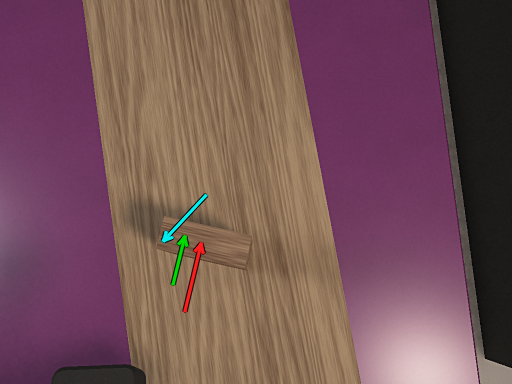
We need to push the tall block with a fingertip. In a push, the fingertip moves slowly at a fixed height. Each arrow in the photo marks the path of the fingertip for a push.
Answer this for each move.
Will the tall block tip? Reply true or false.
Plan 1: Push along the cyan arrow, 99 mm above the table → true
